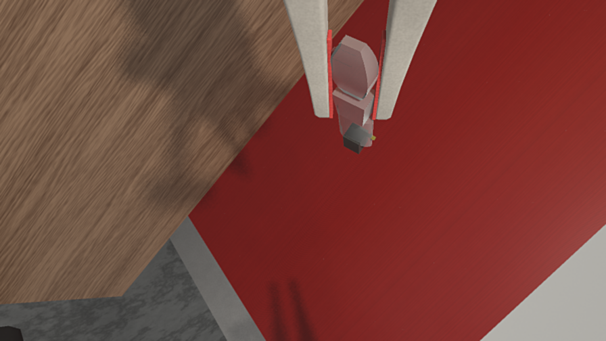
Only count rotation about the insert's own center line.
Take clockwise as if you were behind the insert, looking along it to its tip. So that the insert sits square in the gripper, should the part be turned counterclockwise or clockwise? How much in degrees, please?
29.3° counterclockwise
